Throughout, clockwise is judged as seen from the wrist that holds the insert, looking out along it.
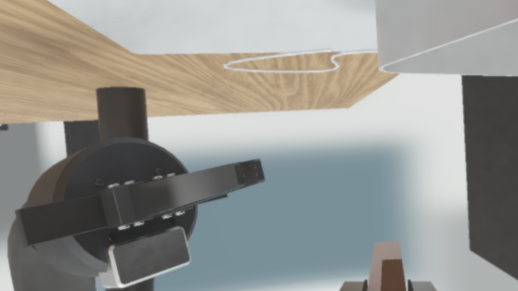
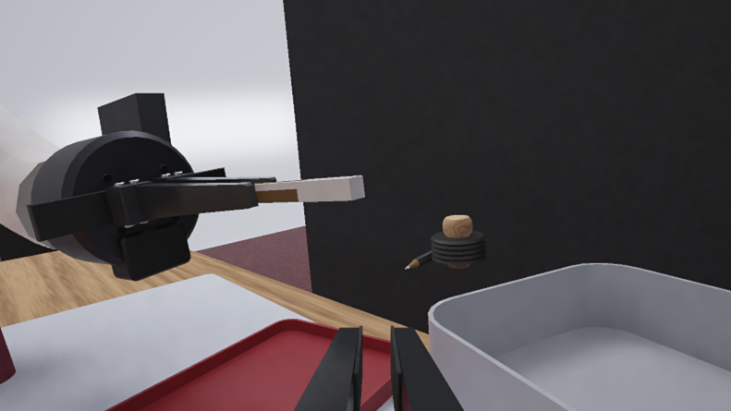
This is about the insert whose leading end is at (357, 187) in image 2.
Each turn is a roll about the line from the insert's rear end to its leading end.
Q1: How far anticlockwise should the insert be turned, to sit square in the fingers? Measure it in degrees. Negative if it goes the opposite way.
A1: -3
